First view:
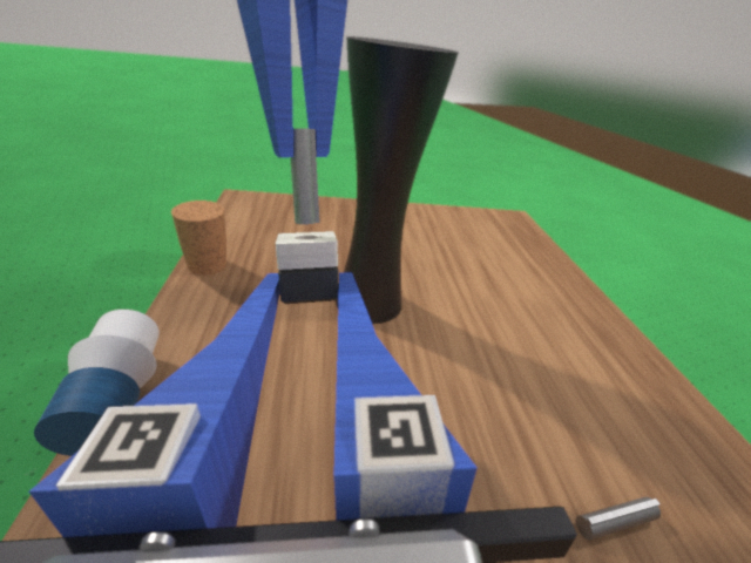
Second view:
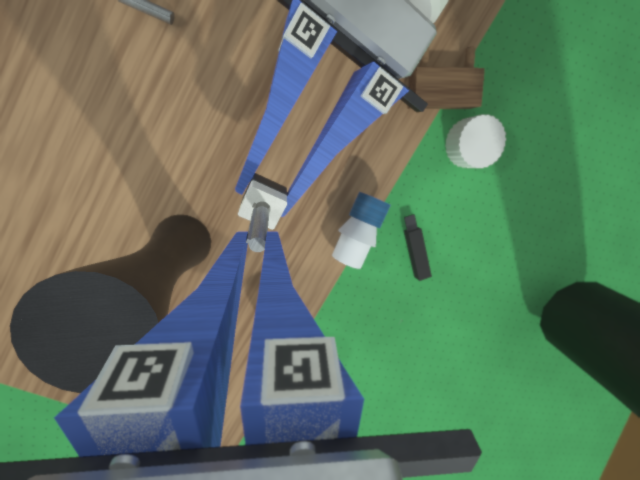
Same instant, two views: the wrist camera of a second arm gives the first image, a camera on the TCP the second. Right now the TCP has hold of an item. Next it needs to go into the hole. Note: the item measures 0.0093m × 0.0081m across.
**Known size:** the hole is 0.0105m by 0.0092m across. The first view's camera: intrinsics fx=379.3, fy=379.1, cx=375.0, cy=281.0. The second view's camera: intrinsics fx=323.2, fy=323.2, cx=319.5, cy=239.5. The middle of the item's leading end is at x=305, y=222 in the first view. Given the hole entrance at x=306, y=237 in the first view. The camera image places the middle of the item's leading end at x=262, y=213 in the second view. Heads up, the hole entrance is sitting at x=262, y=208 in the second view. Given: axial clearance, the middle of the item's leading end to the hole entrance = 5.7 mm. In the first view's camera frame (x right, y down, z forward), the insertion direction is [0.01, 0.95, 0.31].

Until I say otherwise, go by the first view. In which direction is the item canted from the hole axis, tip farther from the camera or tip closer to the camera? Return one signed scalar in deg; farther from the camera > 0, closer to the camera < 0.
0
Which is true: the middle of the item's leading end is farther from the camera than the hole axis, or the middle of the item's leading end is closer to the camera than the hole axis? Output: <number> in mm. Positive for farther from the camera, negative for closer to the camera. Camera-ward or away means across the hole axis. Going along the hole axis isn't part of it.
-0.2
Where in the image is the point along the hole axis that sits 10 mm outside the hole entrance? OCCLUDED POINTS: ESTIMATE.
x=304, y=211
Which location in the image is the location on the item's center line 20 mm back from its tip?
x=302, y=168
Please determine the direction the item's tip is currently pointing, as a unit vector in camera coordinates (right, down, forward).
[0.01, 0.95, 0.31]
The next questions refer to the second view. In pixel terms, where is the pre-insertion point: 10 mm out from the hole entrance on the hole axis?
x=261, y=216
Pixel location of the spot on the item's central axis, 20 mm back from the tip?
x=259, y=230
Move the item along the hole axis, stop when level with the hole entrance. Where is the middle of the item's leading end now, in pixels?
x=262, y=208
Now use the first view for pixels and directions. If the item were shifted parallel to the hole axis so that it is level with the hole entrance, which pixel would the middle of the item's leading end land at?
x=306, y=237
